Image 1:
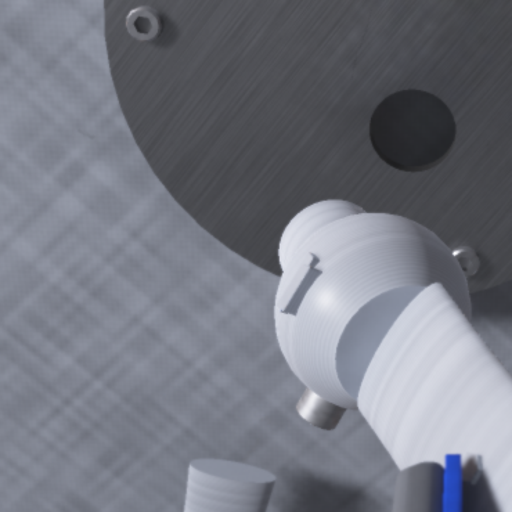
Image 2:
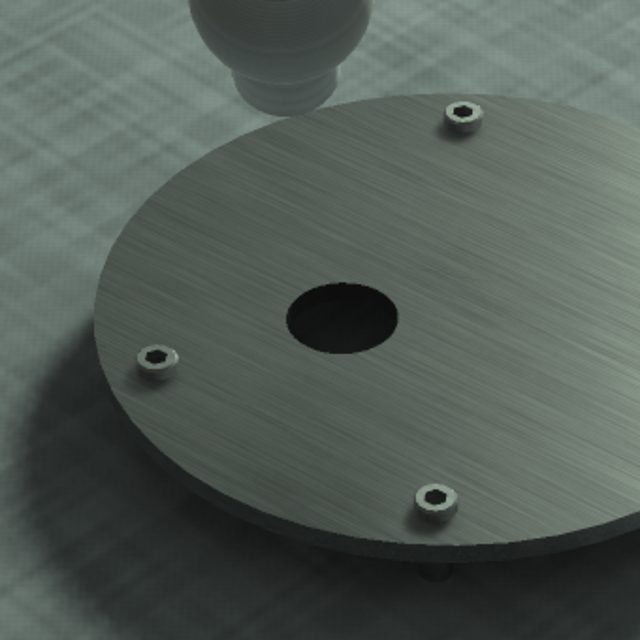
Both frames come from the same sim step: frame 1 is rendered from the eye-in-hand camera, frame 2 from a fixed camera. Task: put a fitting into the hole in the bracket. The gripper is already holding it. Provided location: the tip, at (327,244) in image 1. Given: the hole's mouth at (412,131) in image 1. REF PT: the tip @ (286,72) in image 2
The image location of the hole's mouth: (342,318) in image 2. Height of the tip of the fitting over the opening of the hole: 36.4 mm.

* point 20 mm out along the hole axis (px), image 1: (405,166)
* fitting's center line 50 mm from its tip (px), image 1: (459,429)
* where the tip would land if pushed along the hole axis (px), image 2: (294,272)
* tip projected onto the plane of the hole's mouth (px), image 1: (355,165)
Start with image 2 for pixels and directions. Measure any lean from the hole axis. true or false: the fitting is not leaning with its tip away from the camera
false
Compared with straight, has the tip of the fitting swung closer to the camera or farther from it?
farther
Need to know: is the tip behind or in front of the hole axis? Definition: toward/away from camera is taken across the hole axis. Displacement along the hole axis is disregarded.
behind
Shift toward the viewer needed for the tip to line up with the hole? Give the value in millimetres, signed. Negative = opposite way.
11.1
